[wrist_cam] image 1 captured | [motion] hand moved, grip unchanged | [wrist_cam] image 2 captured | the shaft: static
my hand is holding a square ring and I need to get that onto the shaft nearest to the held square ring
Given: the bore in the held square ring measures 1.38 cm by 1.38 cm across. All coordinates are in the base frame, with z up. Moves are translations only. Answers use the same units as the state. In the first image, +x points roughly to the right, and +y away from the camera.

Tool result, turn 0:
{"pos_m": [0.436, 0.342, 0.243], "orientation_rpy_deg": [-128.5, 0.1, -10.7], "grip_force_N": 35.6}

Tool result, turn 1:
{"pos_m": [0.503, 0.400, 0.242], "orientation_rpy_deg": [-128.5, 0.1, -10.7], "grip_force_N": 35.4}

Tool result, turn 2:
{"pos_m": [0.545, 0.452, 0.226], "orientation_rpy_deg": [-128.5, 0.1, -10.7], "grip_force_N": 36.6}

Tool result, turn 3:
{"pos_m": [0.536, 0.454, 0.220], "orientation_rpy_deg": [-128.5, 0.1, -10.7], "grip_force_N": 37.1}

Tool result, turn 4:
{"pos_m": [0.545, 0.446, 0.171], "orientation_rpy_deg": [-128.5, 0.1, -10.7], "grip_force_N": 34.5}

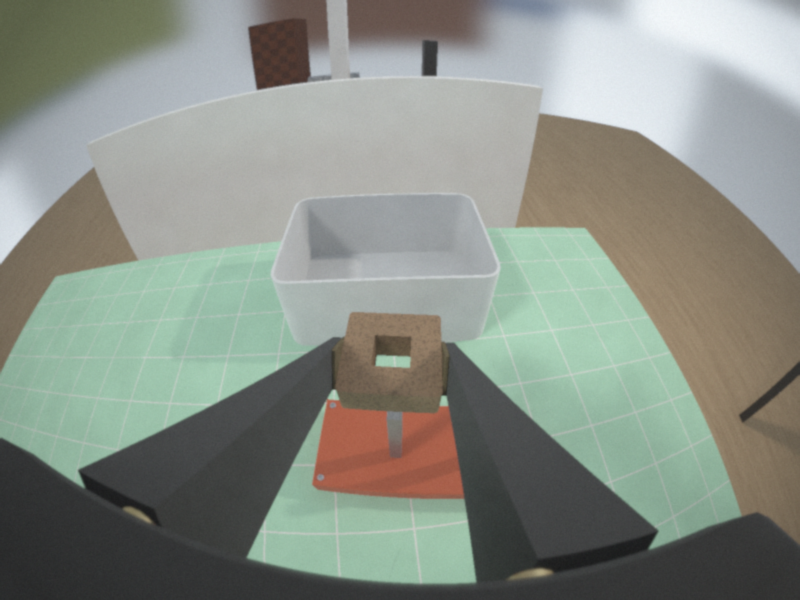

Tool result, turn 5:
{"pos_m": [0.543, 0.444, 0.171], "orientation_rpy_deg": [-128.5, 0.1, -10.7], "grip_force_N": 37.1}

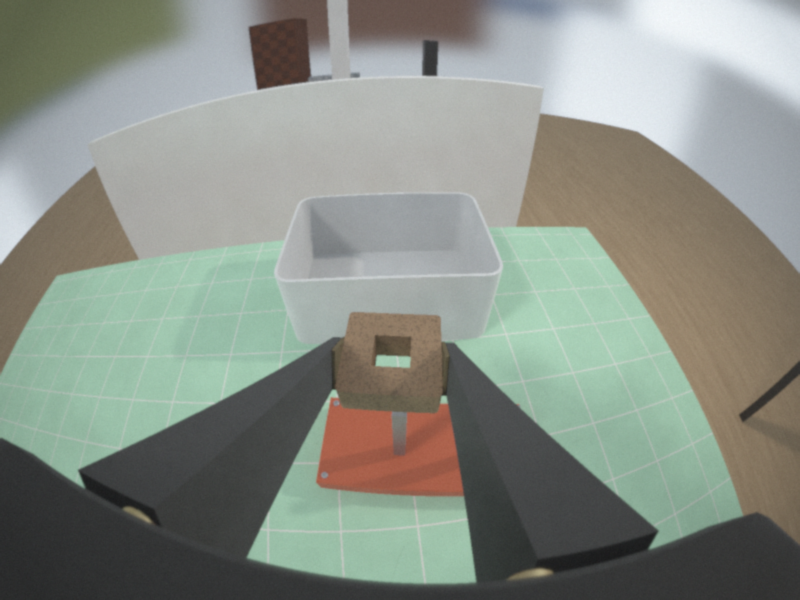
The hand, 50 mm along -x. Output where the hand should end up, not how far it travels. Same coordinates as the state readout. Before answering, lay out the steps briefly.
Now at [0.543, 0.444, 0.171]
Move by [-0.050, 0.000, 0.000]
x: 0.543 - 0.050 = 0.493
y: 0.444 + 0.000 = 0.444
z: 0.171 + 0.000 = 0.171
Answer: [0.493, 0.444, 0.171]
